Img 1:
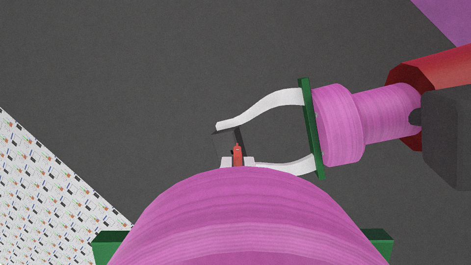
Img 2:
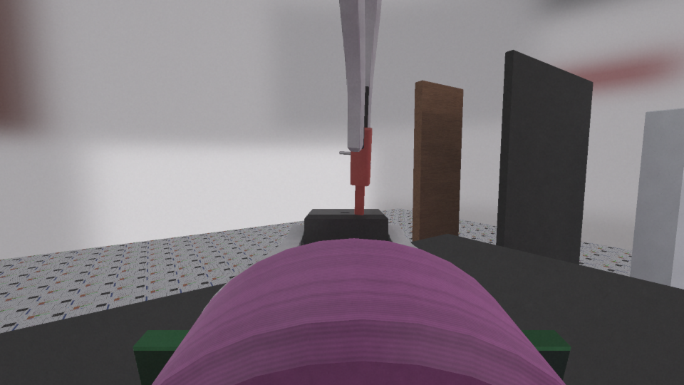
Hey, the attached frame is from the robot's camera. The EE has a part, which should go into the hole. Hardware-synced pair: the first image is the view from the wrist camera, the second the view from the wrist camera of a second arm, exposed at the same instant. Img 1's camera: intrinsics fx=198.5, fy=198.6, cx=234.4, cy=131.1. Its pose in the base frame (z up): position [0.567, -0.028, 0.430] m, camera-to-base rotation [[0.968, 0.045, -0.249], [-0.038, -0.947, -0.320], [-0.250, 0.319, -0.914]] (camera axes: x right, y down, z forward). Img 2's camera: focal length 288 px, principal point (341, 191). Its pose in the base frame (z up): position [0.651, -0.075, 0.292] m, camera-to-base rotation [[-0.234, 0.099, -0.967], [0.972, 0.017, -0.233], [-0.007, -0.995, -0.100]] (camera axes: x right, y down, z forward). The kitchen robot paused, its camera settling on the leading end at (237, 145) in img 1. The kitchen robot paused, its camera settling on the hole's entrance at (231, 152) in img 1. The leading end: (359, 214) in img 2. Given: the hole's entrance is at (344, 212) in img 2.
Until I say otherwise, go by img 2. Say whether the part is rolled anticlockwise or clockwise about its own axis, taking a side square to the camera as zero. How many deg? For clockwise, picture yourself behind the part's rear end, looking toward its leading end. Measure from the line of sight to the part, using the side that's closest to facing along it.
Can't tell exactly from this view: probably between 26° clockwise and 24° anticlockwise. I'd look again from closer, or from another side.

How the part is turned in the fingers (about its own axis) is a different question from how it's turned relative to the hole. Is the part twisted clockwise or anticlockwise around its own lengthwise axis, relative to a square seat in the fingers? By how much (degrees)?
Hard to tell from this view: somewhere between 41° clockwise and 9° anticlockwise. A closer look or another angle would help.

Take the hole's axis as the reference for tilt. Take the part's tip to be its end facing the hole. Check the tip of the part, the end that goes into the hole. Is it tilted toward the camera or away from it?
Away from it

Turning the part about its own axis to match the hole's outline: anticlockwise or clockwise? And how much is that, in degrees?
Unclear from this view: probably between 4° anticlockwise and 54° anticlockwise. A closer look or another angle would help.

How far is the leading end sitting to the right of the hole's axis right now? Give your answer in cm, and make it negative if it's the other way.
0.67

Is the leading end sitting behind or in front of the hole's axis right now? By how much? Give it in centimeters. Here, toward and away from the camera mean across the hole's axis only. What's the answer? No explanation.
0.68 cm in front
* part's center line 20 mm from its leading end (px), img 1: (237, 152)
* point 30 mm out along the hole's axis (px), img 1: (220, 167)
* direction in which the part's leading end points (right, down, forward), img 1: [0.00, -0.25, 0.97]
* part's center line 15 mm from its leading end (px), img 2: (360, 182)
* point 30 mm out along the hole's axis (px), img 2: (344, 149)
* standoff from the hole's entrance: 0.05 cm
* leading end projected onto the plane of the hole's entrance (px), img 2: (359, 215)
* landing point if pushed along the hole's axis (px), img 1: (237, 144)
